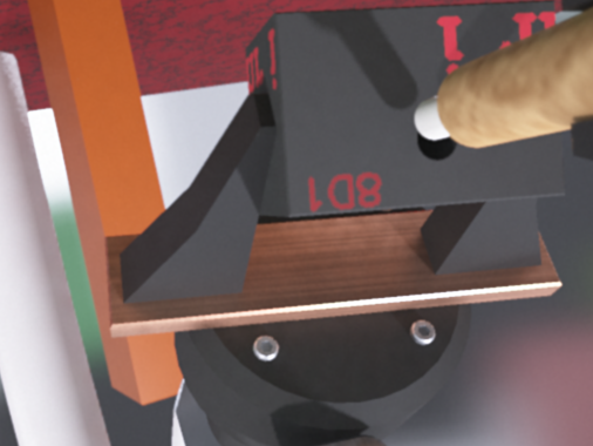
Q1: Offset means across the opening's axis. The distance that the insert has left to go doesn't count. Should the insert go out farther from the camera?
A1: Yes
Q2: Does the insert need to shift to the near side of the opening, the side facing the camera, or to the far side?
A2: far
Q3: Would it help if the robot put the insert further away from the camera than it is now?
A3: Yes
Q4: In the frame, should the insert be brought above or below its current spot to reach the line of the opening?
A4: Below
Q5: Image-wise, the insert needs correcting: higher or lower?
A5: Lower
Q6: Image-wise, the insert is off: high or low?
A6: High
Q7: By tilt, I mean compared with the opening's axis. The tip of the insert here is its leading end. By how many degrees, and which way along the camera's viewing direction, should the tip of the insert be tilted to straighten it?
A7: 2° away from the camera
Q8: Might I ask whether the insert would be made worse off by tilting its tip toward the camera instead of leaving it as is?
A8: Yes
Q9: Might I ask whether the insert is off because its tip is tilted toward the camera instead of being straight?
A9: Yes
